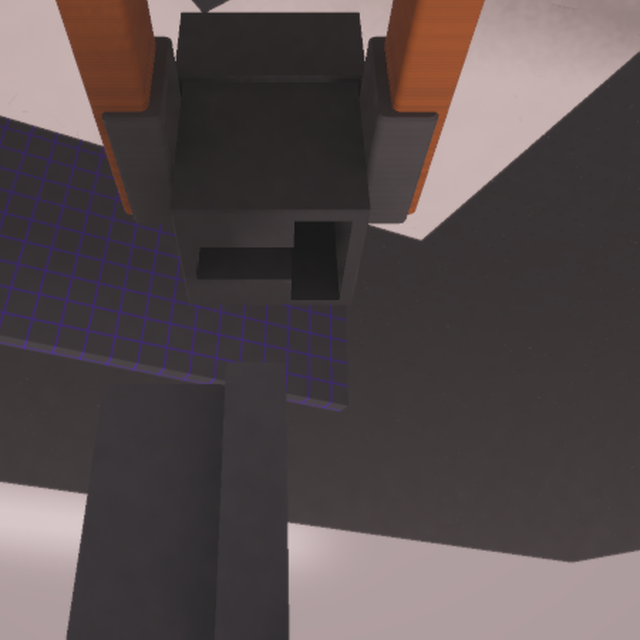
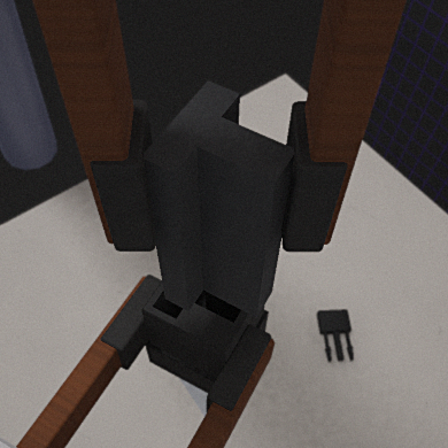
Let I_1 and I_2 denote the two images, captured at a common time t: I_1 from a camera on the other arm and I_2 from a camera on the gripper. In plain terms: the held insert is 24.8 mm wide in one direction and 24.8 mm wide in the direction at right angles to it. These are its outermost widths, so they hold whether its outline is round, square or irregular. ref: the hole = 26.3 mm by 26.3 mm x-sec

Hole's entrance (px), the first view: [270, 263]
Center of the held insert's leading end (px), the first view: [195, 396]
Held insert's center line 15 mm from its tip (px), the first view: [188, 506]
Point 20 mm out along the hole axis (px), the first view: [270, 373]
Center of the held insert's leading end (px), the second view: [225, 284]
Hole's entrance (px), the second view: [206, 292]
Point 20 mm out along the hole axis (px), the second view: [205, 262]
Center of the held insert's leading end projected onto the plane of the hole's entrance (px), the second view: [225, 323]
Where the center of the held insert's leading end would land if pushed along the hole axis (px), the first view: [205, 242]
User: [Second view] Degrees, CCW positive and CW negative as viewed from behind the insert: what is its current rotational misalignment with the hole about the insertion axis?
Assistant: -2°
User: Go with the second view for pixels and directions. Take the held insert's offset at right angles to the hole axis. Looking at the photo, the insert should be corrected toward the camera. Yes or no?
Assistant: No
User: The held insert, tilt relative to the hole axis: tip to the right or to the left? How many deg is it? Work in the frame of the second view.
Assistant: 0°
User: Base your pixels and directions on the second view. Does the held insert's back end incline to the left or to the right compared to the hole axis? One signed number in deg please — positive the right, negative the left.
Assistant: 0
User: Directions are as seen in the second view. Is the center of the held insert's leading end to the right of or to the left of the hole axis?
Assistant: Right
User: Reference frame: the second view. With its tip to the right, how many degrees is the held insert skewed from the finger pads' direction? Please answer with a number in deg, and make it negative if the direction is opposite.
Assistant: 0
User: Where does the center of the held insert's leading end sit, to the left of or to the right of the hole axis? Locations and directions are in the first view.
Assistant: Left
